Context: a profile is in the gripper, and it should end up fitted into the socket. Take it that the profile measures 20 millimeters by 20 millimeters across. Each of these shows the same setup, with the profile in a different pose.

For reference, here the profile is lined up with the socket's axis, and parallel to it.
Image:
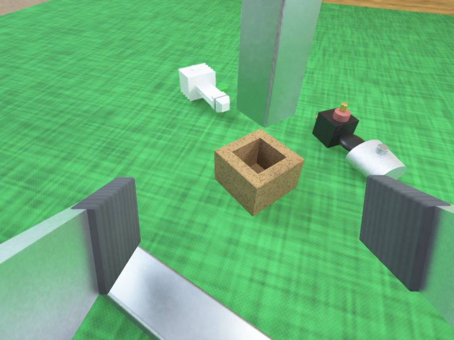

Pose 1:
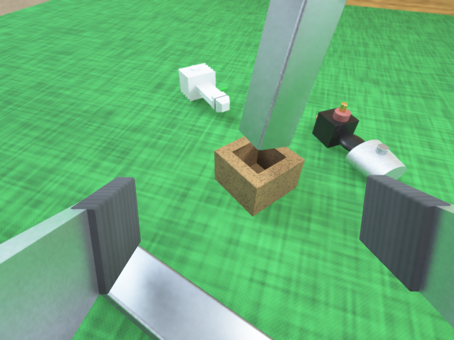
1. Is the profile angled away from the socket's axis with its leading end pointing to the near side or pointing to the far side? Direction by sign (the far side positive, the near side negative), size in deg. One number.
-10
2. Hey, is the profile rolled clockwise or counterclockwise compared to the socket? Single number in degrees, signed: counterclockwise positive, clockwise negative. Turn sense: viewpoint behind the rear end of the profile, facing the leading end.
-11
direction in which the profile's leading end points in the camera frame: [-0.19, 0.78, 0.59]

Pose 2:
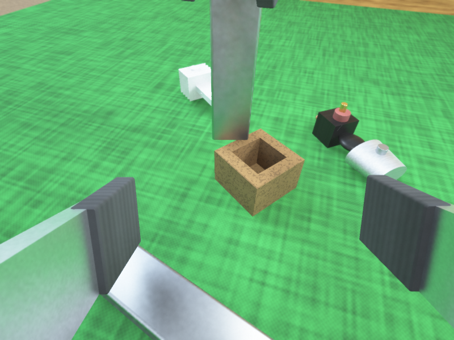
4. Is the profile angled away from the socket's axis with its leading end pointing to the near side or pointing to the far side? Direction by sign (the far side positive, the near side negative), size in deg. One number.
0
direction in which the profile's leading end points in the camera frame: [-0.03, 0.70, 0.71]

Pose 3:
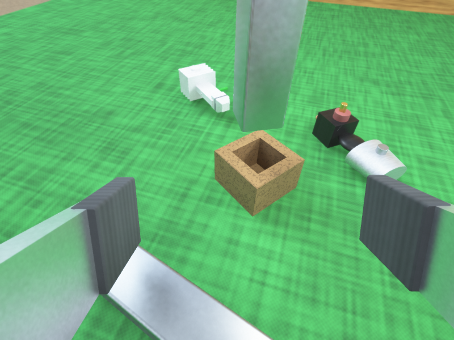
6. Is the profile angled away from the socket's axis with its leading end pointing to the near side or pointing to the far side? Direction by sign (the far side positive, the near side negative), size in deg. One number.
0
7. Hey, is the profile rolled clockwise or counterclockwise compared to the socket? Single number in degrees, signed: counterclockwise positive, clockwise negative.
-26
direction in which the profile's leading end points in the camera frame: [-0.01, 0.71, 0.70]

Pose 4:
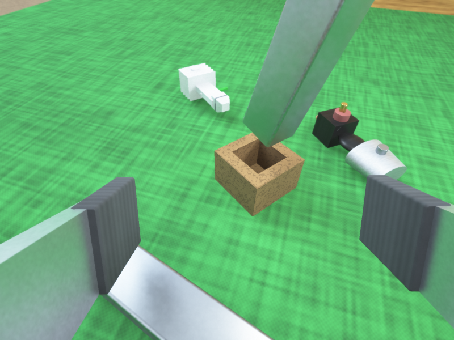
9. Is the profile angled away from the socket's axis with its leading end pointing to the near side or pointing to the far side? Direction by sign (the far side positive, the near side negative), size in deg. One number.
5
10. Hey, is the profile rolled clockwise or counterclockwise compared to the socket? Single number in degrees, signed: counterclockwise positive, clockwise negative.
1
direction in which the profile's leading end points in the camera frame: [-0.22, 0.59, 0.78]

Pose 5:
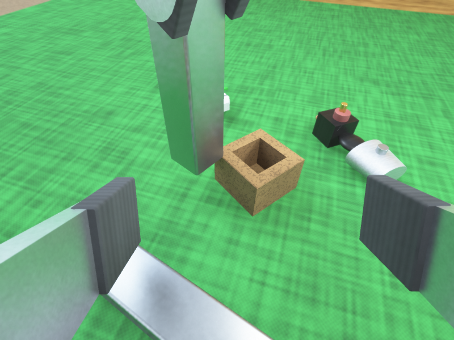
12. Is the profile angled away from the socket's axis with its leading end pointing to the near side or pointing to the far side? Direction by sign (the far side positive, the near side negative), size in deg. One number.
0
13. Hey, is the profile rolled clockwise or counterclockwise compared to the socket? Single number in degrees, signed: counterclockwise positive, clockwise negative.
11
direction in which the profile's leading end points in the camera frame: [-0.02, 0.71, 0.71]

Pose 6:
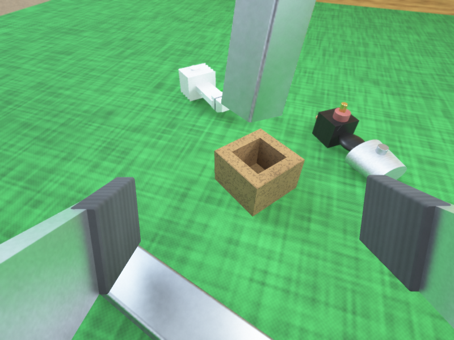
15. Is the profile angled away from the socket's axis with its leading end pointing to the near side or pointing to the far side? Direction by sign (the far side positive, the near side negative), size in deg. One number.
-9
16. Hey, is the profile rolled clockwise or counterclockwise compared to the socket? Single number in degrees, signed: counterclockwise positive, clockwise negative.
-1
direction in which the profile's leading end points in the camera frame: [-0.15, 0.79, 0.59]

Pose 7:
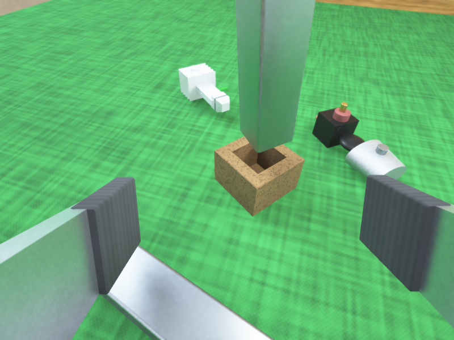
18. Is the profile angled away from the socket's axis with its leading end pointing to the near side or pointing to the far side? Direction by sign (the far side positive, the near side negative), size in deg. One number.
5
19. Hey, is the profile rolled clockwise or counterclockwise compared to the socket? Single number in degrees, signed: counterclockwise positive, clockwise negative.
-14
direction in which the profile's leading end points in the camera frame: [0.07, 0.65, 0.75]
